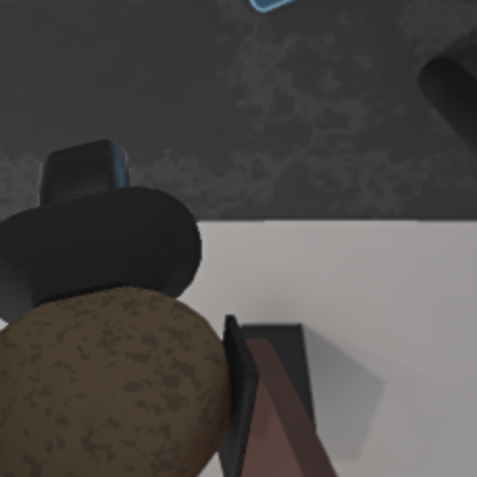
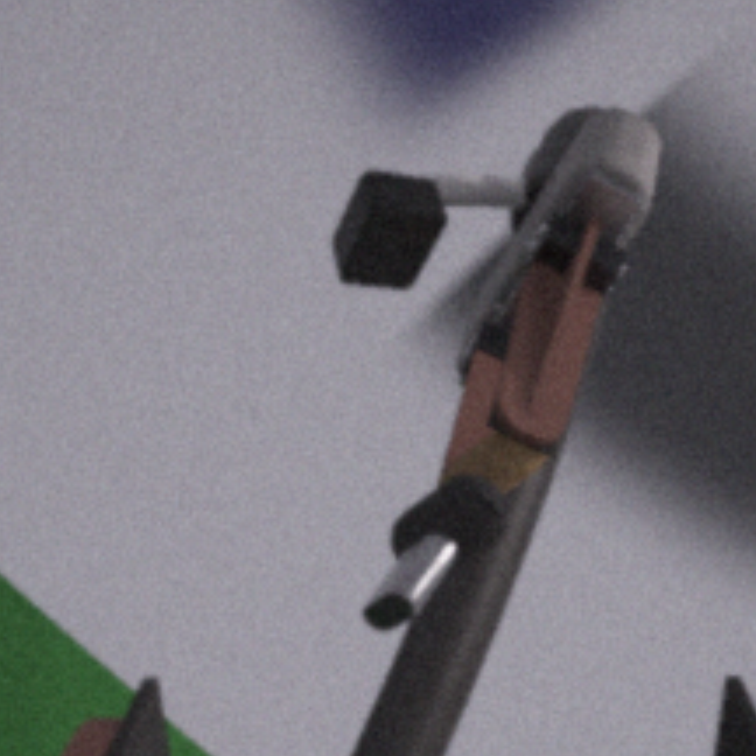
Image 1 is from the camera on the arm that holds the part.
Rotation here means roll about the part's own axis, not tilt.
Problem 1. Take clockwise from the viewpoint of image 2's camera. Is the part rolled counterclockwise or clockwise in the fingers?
clockwise
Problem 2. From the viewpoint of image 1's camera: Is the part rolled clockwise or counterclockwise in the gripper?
counterclockwise
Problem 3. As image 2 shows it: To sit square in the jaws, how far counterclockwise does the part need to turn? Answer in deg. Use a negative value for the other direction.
14
